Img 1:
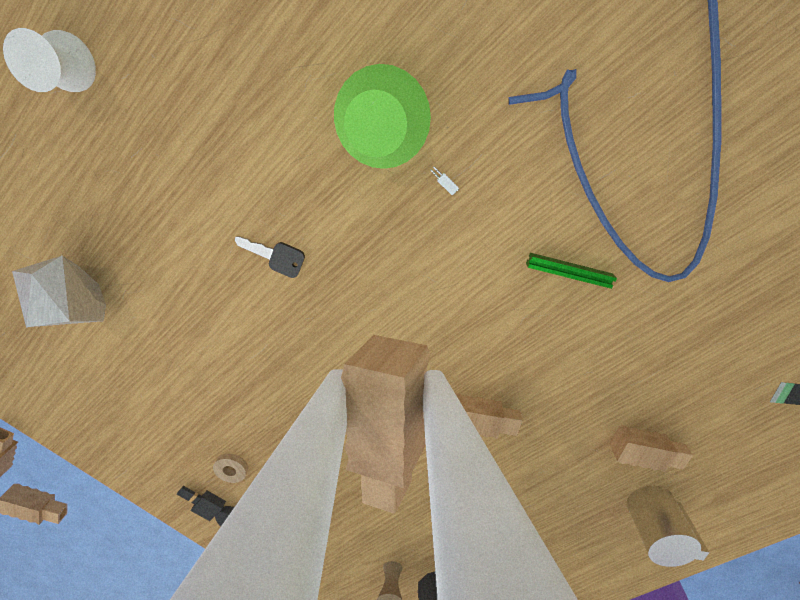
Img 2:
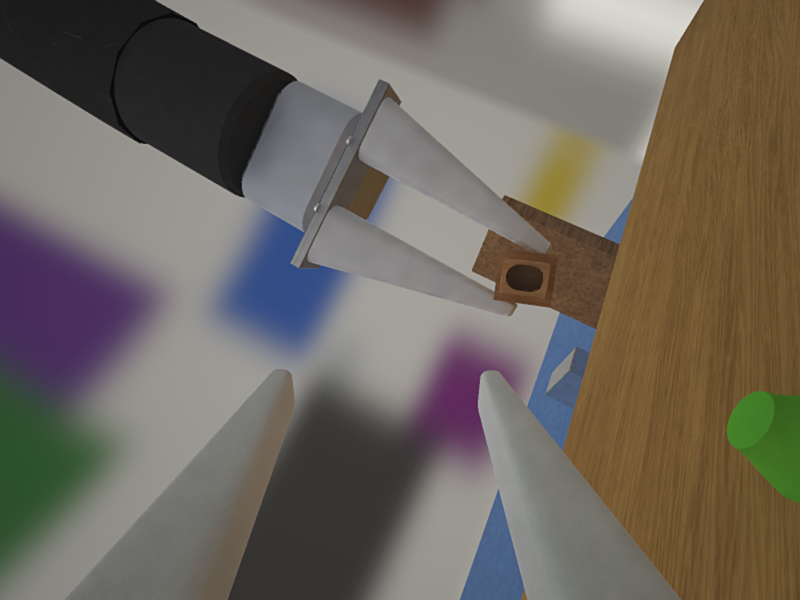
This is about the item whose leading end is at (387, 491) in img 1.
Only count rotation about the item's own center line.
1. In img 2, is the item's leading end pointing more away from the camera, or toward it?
Toward

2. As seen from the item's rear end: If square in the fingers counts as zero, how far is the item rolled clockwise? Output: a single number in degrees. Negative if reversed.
+22

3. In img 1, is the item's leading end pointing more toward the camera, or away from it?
Away

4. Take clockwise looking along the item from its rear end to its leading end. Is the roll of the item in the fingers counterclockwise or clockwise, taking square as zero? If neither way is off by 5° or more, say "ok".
Clockwise
